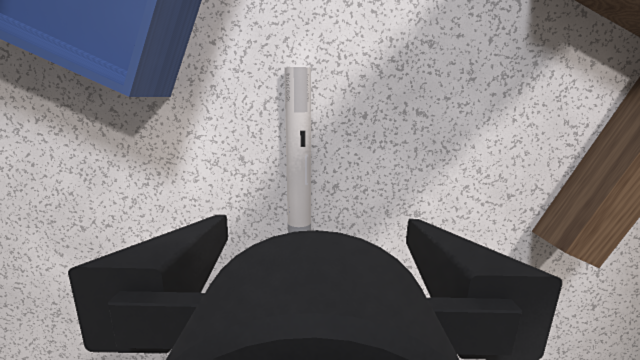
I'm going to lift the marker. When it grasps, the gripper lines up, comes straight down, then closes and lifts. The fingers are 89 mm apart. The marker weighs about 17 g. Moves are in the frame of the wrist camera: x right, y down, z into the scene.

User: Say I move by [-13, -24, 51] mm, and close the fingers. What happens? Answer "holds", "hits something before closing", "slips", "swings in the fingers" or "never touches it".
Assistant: holds

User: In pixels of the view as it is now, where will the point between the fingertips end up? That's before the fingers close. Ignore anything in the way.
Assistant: [298, 180]

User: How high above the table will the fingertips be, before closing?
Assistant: 8 mm
